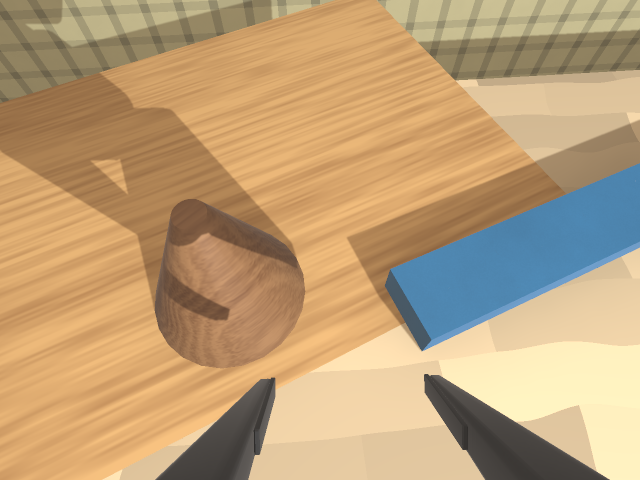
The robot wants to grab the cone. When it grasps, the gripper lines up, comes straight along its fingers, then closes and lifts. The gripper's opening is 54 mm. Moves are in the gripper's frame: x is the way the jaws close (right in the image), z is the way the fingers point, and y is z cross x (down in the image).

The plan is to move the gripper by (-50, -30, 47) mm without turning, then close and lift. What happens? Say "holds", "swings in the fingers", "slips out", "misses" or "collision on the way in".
collision on the way in
